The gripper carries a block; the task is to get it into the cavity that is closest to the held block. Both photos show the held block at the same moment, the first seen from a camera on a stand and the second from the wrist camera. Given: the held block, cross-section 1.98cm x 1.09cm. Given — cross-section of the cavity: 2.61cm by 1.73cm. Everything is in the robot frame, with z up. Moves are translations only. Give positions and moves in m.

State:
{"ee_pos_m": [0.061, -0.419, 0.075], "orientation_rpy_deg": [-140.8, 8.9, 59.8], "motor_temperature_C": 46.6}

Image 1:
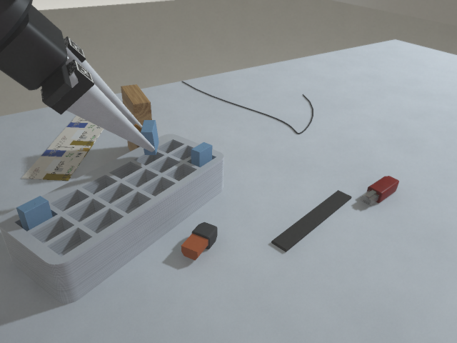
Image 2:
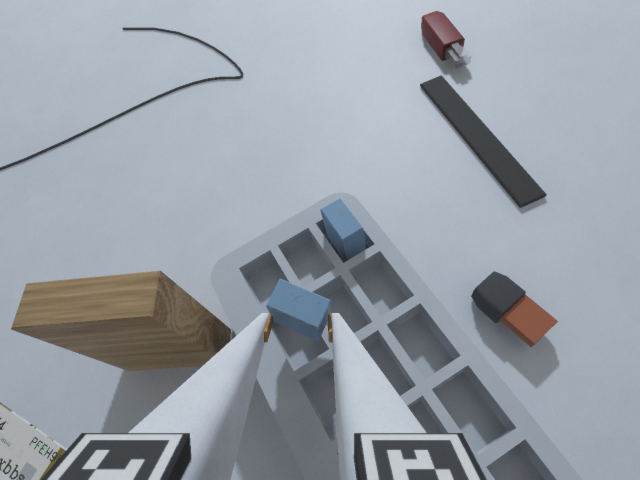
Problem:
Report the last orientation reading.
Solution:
[-140.8, 8.9, 59.8]
